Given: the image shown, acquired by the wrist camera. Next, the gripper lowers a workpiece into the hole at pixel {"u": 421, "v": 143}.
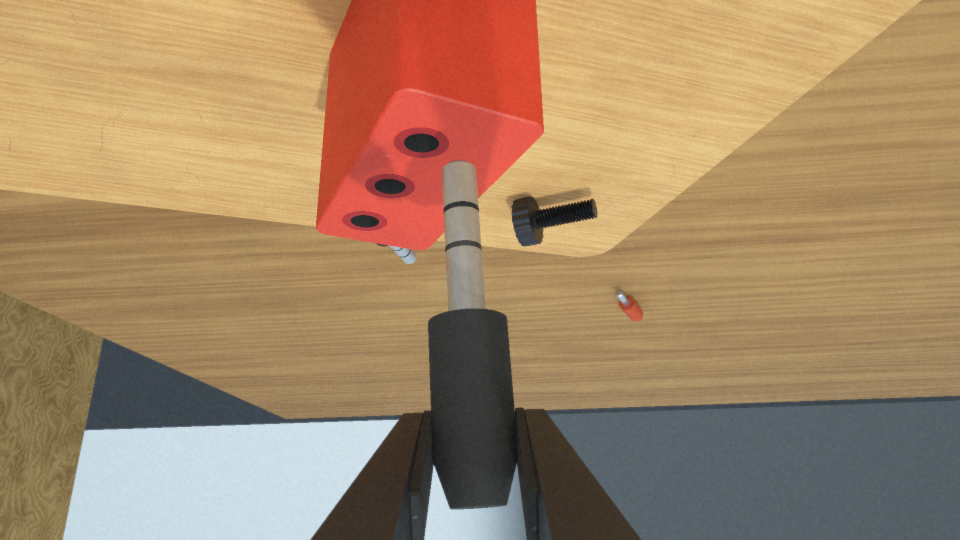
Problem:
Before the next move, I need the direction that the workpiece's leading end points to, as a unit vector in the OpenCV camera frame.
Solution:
[-0.06, -0.92, 0.37]
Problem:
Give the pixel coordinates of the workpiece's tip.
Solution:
(458, 166)
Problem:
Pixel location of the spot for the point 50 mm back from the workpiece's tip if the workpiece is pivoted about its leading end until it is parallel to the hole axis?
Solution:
(460, 444)
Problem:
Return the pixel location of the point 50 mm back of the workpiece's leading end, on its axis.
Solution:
(474, 443)
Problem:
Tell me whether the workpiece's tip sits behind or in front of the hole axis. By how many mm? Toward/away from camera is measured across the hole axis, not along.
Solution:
In front, 6.4 mm
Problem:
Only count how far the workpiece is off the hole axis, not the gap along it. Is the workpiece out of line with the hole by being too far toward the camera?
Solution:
Yes
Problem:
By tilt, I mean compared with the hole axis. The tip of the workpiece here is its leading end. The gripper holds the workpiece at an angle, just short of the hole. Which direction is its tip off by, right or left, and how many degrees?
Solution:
Left, 3 degrees
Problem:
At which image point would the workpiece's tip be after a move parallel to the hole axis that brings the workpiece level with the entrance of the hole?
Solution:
(458, 125)
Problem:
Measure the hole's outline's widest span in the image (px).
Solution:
35 px
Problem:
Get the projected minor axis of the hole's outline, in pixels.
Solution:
19 px
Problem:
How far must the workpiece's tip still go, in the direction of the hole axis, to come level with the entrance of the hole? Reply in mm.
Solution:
8.9 mm
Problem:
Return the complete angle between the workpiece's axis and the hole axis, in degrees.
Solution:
3°
